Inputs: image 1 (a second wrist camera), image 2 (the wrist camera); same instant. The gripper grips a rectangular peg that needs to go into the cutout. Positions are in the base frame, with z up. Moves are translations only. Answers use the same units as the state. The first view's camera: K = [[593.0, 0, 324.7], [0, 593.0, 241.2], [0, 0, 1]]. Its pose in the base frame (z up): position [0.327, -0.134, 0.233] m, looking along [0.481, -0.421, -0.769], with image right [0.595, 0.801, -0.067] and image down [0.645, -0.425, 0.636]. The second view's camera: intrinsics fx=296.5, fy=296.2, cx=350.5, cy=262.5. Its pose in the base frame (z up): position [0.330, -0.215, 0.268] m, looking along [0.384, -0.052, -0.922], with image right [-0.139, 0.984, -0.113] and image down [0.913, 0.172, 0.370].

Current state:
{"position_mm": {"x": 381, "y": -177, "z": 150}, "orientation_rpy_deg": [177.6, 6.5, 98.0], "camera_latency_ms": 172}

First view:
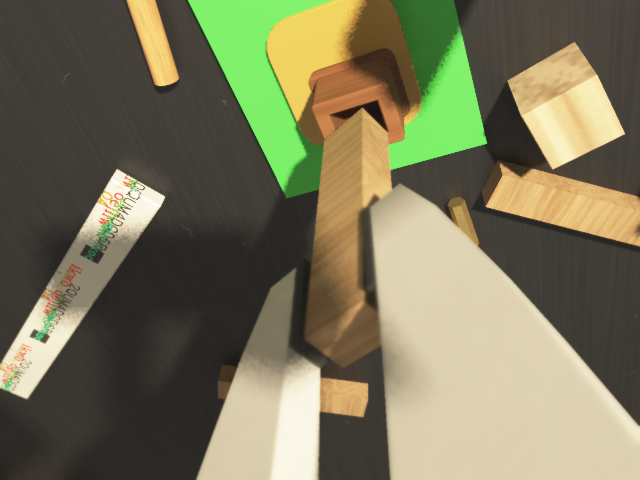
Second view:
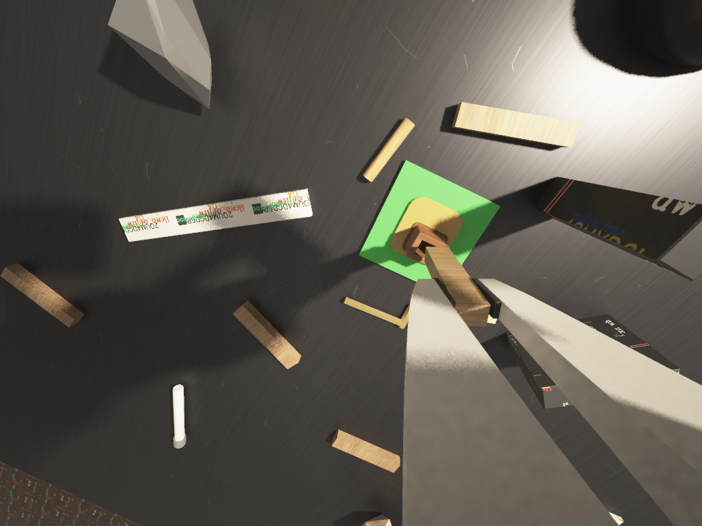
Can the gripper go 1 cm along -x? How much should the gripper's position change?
{"x": -10, "y": 0, "z": 0}
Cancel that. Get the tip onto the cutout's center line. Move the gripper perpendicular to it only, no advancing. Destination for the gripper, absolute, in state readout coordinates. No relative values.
{"x": 385, "y": -179, "z": 150}
